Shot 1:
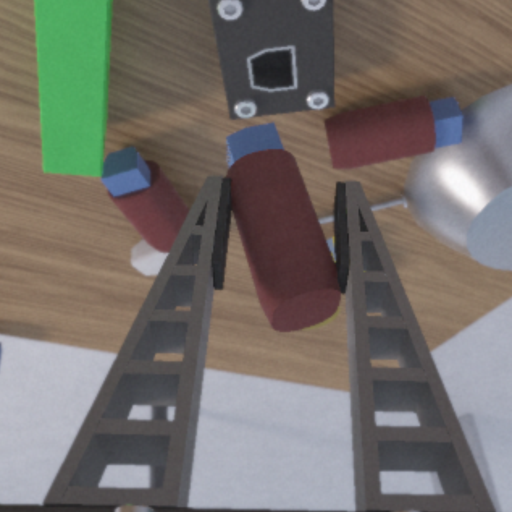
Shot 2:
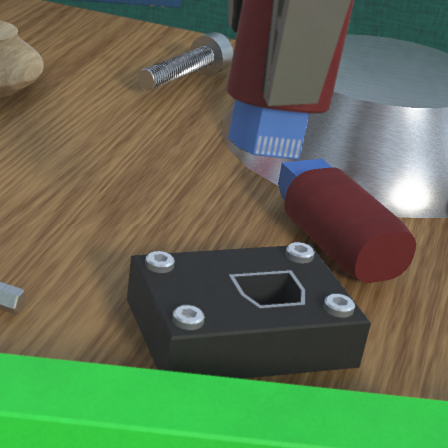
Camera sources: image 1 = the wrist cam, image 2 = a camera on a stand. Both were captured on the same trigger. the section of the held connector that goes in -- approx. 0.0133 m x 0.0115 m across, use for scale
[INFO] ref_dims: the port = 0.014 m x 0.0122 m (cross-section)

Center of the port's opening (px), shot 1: [272, 70]
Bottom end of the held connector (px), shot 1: [249, 144]
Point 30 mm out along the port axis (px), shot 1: [283, 142]
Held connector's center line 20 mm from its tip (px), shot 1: [272, 211]
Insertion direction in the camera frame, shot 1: [-0.13, -0.76, 0.63]
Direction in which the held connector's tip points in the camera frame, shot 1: [-0.30, -0.80, 0.52]
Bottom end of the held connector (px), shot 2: [267, 149]
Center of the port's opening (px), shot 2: [271, 289]
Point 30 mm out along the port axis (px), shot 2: [293, 173]
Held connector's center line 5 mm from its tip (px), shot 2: [272, 125]
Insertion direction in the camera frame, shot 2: [-0.07, 0.86, 0.51]
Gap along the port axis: 4.04 cm
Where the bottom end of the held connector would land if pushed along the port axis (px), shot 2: [238, 314]
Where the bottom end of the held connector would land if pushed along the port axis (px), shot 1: [239, 42]

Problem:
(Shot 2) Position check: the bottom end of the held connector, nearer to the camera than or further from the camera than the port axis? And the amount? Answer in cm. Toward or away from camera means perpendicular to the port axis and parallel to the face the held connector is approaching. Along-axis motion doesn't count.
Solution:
1.26 cm nearer

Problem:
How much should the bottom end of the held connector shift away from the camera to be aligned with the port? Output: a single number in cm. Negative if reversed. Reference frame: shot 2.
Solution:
+1.26

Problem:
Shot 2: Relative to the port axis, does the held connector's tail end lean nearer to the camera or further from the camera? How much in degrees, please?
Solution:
12° further

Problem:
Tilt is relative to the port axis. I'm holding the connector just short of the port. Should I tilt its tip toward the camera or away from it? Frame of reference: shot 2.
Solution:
Away from the camera.
